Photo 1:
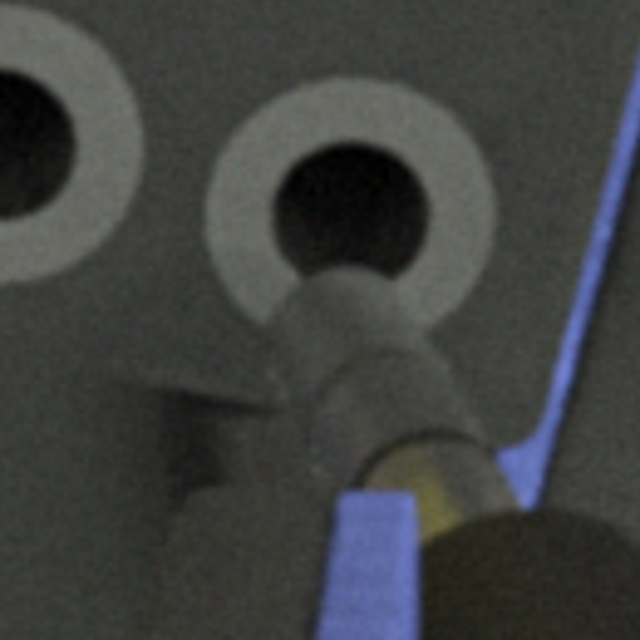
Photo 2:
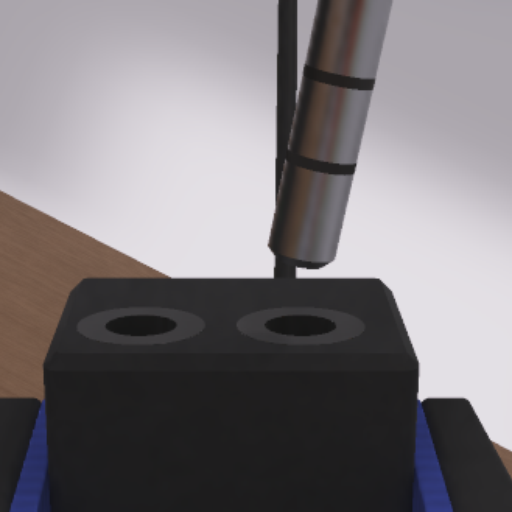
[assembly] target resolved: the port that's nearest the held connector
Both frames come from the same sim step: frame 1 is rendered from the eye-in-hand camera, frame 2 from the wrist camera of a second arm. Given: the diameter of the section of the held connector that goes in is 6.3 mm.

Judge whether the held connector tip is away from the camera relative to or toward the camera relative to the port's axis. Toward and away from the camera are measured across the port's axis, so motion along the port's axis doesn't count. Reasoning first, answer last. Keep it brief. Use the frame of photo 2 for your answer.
Photo 2: tip at (299, 261), port at (300, 325)
Photo 1: tip at (334, 329), port at (350, 217)
Let g be the gap along the axis, d the offset away from photo 2's camera, and s the offset to the right in photo 2
s ≈ -0.2 mm
In photo 2 it looks 5.9 mm out along the axis: 0.96 g + 0.29 d = 5.9
In photo 1 it looks 4.5 mm out along the axis: 0.35 g - 0.87 d + 0.34 s = 4.5
Solving: g = 6.9 mm, d = -2.5 mm
=> Toward

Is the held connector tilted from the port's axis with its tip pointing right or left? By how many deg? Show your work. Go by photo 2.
Tip at (299, 261)
20 mm back along its center line: (346, 41)
If it were straight, that would be at (303, 36)
The difference has a component of 43.2 px right
At about 11.52 px/mm, that's 43.2 / 11.52 = 3.8 mm
Its rear end leans asin(3.8 / 20) = 11° that way, so its tip points left
=> Left, 11°
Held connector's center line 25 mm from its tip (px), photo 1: (480, 605)
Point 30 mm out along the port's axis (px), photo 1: (380, 501)
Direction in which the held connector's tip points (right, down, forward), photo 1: [-0.22, -0.48, 0.85]
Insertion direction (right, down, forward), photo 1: [-0.04, -0.45, 0.89]
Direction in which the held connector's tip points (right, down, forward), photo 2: [-0.19, 0.91, 0.38]
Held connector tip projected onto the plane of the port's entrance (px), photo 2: (298, 333)
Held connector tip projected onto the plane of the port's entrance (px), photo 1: (329, 269)
